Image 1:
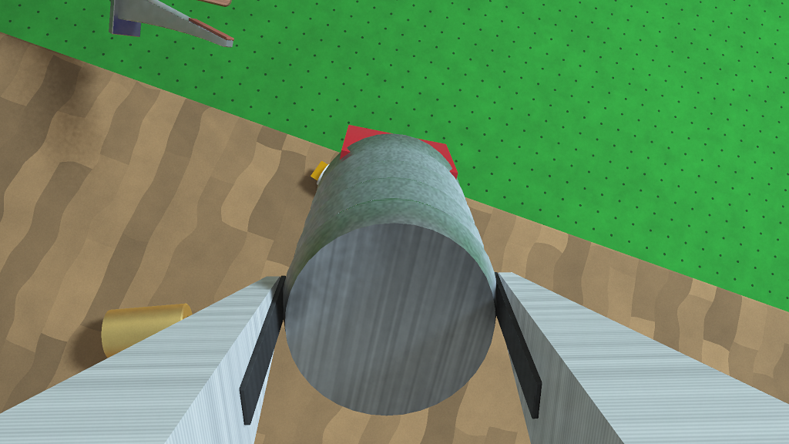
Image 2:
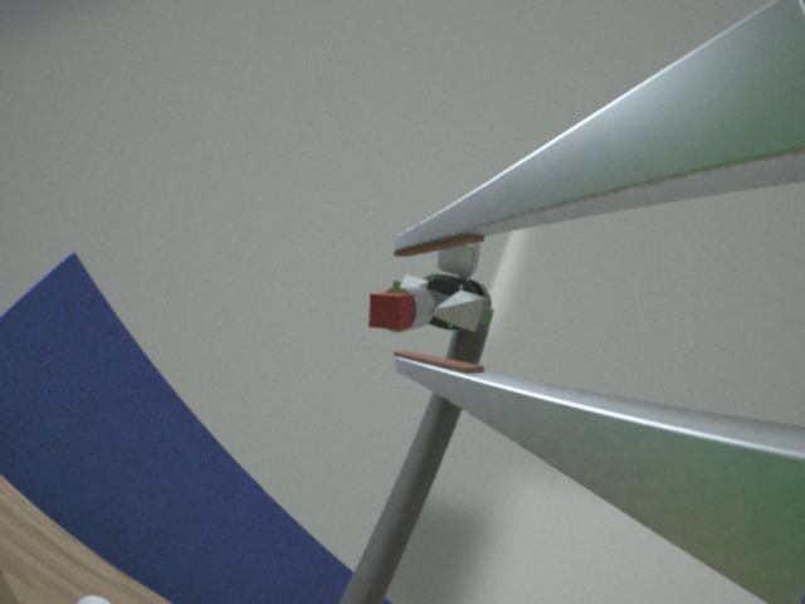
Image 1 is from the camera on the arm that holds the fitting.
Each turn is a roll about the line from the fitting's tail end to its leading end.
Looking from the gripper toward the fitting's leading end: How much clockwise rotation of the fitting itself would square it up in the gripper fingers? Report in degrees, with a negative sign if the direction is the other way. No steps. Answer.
-12
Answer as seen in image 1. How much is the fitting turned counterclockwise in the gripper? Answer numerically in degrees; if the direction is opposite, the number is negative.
-12
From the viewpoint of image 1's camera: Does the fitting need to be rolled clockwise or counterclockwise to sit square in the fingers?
counterclockwise
